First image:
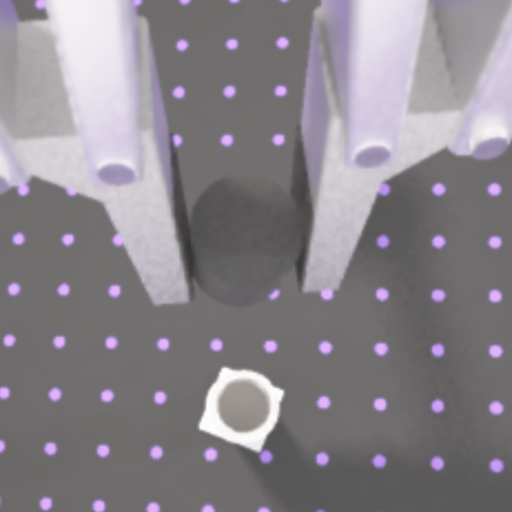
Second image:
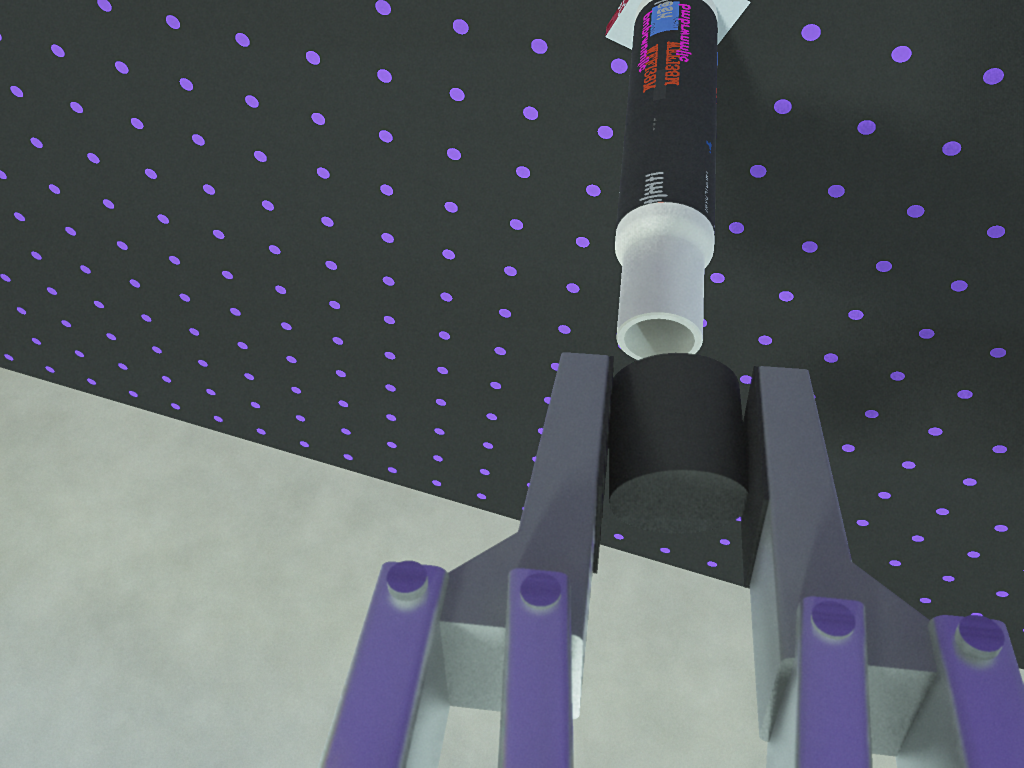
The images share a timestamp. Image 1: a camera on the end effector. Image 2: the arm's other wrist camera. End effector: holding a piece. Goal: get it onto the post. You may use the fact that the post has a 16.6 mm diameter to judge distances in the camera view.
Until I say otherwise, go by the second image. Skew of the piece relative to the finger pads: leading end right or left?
Left

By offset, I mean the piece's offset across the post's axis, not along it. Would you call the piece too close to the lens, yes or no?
Yes

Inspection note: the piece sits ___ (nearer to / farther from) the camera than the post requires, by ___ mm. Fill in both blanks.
Nearer to, 28.6 mm

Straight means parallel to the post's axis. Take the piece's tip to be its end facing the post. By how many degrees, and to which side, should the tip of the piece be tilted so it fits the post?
4° to the right

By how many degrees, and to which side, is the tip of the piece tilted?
4° to the left

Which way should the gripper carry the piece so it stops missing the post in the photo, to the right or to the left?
It should carry it to the left.

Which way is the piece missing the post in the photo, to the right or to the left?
It's missing it to the right.

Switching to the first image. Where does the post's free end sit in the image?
(243,405)

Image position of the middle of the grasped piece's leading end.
(238,258)

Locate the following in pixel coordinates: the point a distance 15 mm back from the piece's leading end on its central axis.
(245,237)

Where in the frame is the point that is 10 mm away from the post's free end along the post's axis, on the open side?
(244,404)

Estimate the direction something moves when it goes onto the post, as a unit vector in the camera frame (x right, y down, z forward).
[-0.06, 0.07, 1.00]

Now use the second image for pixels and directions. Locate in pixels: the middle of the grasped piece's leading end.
(673,389)

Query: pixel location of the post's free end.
(659,340)

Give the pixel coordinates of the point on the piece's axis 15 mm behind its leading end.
(677,476)

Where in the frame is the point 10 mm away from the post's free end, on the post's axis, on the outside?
(657,382)

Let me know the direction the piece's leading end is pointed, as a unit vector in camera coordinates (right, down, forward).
[0.05, -0.83, 0.55]

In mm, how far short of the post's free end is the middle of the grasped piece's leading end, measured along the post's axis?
30.5 mm

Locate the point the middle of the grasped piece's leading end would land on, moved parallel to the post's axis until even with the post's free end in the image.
(679,239)

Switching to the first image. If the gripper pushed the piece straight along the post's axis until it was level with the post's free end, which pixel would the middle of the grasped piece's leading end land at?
(238,288)

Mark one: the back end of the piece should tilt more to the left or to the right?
left
